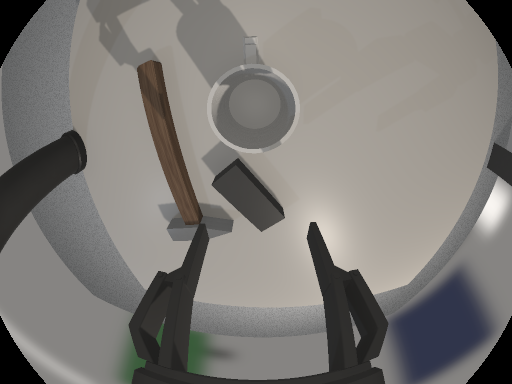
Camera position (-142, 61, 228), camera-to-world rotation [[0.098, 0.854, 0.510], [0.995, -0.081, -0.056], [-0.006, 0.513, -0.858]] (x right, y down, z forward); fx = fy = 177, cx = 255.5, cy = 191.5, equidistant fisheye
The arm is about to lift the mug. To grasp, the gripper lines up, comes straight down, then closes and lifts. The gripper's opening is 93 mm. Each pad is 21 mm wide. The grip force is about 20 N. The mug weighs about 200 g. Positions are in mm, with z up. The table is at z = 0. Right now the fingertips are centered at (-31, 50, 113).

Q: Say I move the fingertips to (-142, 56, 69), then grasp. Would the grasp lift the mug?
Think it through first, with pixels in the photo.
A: Open fingertips: (199, 101) and (304, 98)
Their height above the table: 69 mm
Way in: clear.
The fingers overlap it by 24 mm from their tips.
Width at the pads: 69 mm
Once gripped, the pads press on it head-on.
Weight: about 200 g
Center of mass: (254, 99), 4 mm horizontally from the middle of where it's gripped
The pads can hold that.
Answer: Yes.

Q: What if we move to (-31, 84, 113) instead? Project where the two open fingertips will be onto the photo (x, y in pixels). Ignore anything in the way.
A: (243, 230) and (341, 226)

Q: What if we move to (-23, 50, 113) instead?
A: (209, 238) and (307, 237)

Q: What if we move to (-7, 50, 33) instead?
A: (225, 204) and (293, 203)

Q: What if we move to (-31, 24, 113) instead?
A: (182, 232) and (279, 233)
